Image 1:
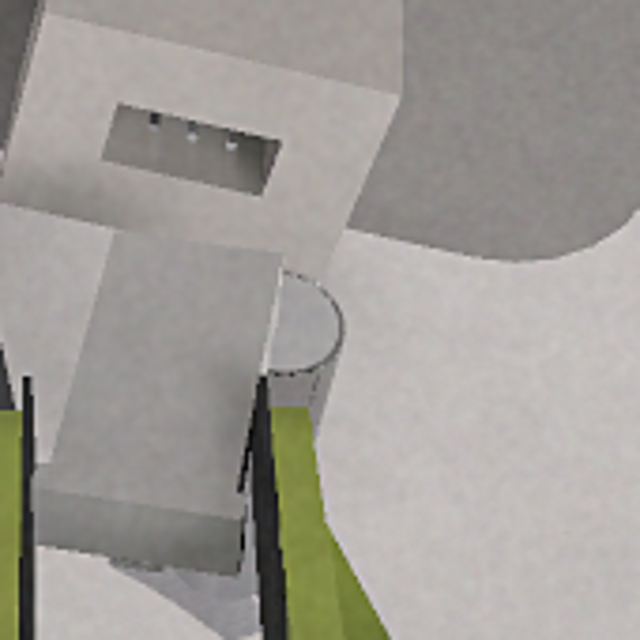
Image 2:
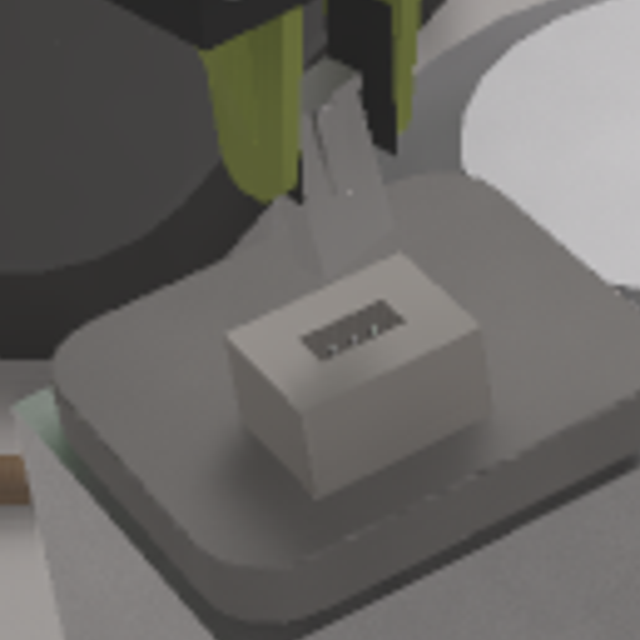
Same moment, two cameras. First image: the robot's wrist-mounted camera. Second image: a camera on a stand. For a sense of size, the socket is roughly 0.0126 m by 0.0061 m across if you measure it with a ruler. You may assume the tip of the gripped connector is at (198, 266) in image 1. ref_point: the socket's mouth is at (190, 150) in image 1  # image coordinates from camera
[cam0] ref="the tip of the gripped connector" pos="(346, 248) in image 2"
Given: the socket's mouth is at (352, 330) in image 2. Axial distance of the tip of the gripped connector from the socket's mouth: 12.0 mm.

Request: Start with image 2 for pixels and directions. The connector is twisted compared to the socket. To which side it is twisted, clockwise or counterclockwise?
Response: Counterclockwise
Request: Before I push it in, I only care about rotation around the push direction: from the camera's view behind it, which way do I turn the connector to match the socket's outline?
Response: Clockwise
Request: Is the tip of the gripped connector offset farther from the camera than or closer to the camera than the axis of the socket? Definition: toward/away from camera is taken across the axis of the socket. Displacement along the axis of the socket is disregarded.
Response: Farther
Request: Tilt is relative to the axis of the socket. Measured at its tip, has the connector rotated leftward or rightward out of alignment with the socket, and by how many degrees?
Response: Rightward, 5.0°
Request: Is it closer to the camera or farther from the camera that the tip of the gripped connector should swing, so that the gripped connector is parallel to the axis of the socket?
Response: Closer
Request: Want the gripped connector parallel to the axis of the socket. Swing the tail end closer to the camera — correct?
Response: No
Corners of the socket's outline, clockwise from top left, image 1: (117, 103), (282, 141), (261, 197), (100, 160)
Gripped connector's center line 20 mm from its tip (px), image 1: (147, 483)
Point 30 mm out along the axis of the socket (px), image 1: (155, 466)
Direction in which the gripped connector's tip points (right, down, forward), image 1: [0.20, -0.69, 0.70]
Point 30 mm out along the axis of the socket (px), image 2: (318, 135)
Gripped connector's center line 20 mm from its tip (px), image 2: (310, 121)
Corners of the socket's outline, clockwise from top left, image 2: (297, 339), (382, 298), (406, 322), (321, 362)
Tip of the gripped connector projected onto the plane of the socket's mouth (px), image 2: (359, 324)
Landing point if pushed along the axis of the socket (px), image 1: (210, 150)
